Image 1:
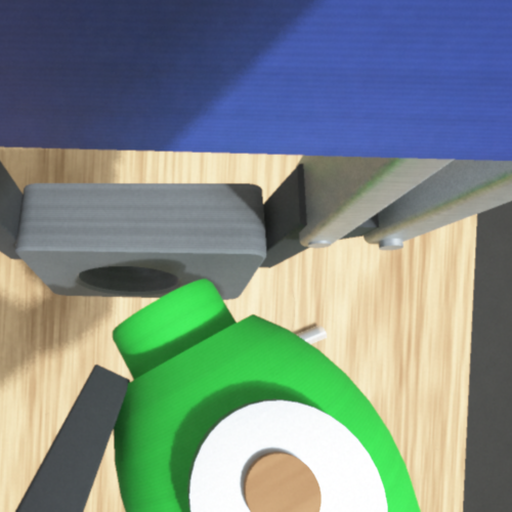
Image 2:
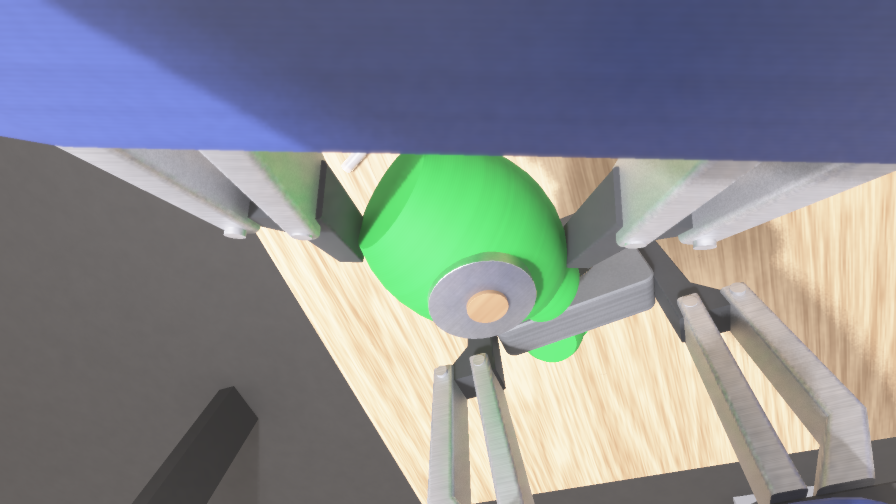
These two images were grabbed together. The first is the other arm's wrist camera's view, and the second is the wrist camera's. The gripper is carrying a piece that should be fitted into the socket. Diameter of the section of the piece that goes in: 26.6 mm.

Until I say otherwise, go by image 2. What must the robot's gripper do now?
Tilt the piece's back end 31° right, pivoting on its leading end. Shift the piece 7.0 mm right and 27.5 mm to the far side. Then slide it straight in.
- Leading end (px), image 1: (159, 306)
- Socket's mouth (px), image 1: (128, 282)
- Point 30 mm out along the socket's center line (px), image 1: (123, 385)
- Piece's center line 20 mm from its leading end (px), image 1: (204, 385)
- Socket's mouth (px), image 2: (559, 252)
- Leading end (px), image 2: (550, 288)
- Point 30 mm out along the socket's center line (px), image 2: (544, 199)
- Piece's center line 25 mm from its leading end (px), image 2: (499, 258)
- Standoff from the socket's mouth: 13.1 mm
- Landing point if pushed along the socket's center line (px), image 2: (557, 309)
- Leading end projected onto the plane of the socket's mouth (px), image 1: (161, 253)

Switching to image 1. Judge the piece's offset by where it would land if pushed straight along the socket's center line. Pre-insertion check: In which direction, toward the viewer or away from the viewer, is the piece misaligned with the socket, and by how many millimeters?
Toward the viewer, 27.1 mm

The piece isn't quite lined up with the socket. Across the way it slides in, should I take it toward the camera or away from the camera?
away

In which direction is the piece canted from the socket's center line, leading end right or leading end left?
Left

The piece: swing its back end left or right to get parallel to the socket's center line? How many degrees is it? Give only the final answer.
Left, 31°
